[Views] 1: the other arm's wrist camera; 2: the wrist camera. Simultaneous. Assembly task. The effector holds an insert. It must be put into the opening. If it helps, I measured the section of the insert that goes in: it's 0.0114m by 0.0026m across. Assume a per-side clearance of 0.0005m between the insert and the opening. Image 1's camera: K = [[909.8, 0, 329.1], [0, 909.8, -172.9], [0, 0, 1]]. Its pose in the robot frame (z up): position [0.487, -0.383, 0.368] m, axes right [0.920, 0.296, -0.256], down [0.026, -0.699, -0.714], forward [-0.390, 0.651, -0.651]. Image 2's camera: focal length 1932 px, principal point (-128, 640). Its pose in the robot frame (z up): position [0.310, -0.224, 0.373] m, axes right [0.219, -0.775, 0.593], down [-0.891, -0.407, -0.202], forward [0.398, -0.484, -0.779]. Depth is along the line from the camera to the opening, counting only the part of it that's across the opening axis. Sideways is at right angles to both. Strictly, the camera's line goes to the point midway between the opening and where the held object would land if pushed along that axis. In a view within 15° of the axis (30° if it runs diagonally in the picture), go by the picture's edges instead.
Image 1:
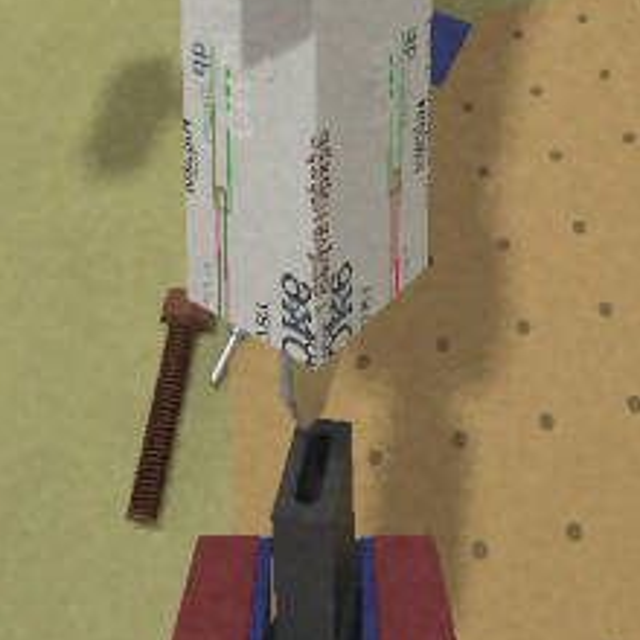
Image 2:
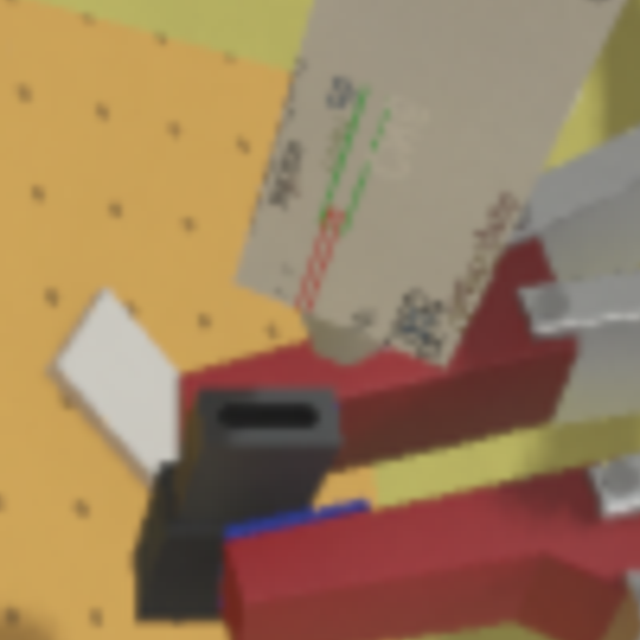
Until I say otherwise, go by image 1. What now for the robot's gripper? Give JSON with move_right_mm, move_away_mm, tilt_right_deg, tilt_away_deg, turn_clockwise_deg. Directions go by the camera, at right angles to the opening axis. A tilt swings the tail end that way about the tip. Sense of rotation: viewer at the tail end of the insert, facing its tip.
{"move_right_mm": 0.1, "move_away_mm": 5.2, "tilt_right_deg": -2, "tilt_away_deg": 0, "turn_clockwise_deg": -27}
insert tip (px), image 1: (311, 418)
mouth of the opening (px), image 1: (313, 465)
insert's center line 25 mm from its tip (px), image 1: (310, 239)
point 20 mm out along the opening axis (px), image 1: (309, 331)
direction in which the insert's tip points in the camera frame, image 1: [0.00, 0.99, 0.13]
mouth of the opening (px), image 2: (269, 415)
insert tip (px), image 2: (332, 356)
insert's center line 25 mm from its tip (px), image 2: (385, 220)
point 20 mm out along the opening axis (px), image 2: (304, 323)
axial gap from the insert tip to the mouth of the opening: 11.6 mm
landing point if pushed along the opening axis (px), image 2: (310, 407)
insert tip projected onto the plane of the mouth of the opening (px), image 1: (313, 498)
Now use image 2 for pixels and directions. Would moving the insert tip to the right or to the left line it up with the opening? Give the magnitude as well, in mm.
left, 4.3 mm
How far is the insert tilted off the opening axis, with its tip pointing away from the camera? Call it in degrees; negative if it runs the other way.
-1
